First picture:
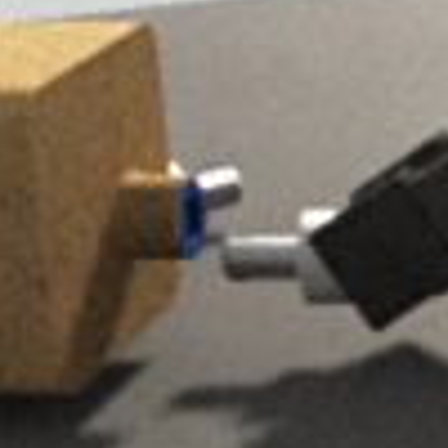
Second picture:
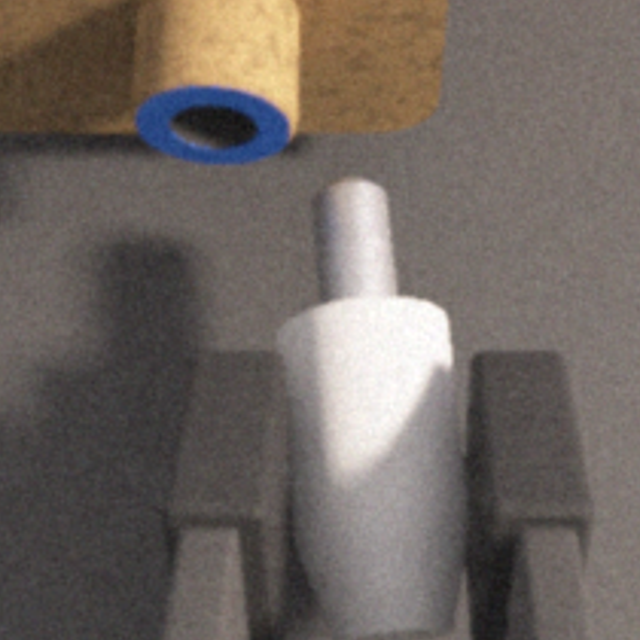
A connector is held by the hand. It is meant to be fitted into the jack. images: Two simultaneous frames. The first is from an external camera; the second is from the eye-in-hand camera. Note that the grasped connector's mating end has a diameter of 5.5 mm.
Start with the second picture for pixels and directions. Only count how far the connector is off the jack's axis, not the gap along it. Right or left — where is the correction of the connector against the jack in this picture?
Left
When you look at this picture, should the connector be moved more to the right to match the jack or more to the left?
left
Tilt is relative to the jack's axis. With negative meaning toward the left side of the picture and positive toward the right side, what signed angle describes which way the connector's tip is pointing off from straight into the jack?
-6°
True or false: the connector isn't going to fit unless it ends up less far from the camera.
True
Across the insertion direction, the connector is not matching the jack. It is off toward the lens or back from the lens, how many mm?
Back from the lens, 8 mm.
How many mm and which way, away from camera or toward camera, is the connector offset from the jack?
8 mm away from the camera.
